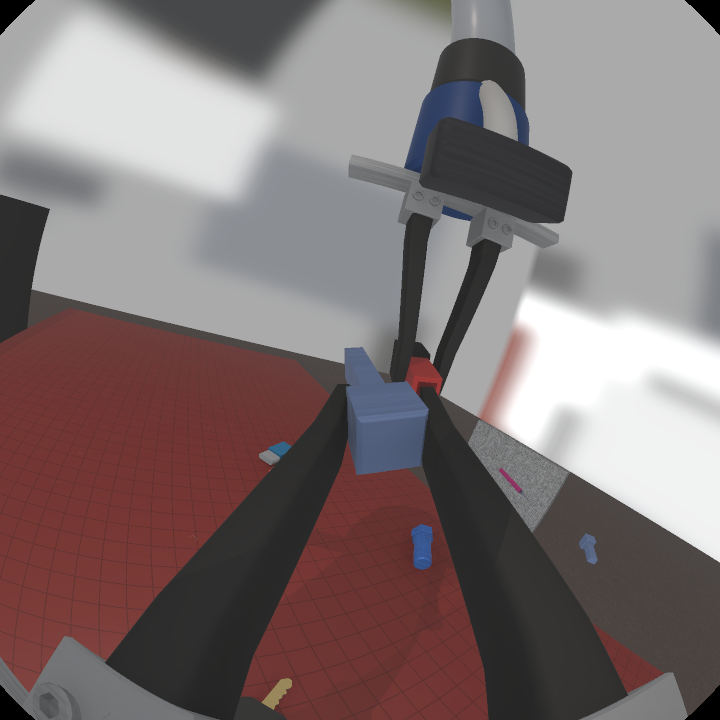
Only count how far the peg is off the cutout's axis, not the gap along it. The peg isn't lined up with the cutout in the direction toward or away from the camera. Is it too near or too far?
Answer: Too near

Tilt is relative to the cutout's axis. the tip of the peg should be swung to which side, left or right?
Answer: right

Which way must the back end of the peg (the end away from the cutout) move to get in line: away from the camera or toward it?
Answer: Toward it

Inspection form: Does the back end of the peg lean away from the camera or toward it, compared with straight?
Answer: The back end leans 3° away from the camera.

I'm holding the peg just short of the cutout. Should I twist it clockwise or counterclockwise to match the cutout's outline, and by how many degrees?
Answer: Clockwise, 7 degrees.

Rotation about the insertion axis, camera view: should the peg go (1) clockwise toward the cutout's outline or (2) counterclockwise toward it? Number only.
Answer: 1

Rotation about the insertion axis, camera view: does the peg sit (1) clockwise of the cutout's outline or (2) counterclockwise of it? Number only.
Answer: 2

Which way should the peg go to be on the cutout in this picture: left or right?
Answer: right

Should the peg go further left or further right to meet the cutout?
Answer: right

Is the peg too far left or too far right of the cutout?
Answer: left
